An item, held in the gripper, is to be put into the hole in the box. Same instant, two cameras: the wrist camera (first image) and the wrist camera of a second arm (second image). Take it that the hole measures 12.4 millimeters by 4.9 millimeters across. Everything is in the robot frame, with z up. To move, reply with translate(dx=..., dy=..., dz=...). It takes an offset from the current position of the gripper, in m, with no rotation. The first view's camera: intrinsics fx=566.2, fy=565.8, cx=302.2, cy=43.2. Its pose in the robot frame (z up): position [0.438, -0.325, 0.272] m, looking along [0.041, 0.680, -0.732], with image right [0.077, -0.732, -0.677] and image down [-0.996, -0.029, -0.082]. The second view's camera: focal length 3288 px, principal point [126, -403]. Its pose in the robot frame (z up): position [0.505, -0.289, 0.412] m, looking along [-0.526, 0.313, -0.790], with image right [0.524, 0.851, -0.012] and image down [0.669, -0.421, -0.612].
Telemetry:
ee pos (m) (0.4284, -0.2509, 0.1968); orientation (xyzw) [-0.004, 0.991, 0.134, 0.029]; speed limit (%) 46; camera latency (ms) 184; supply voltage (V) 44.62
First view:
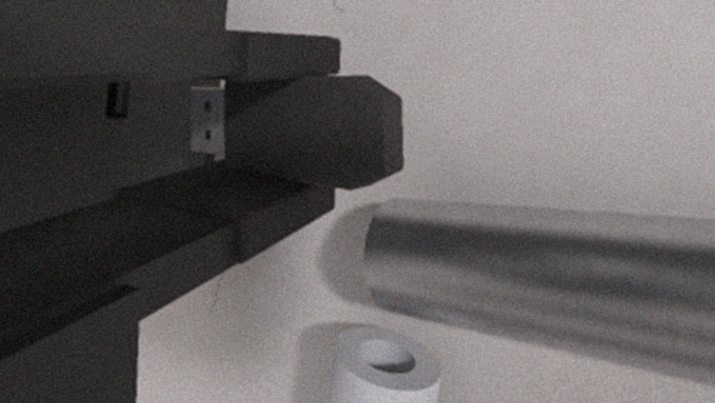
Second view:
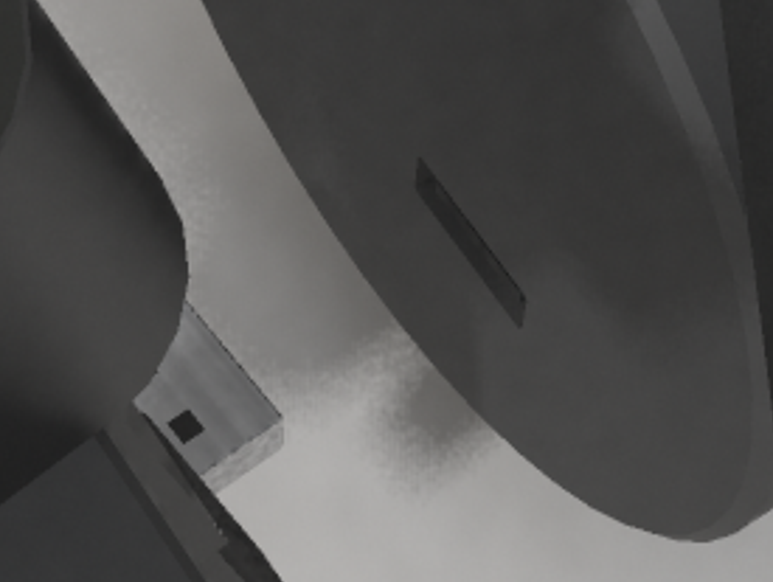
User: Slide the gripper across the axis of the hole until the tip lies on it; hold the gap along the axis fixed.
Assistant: translate(dx=0.0042, dy=0.0000, dz=0.0087)
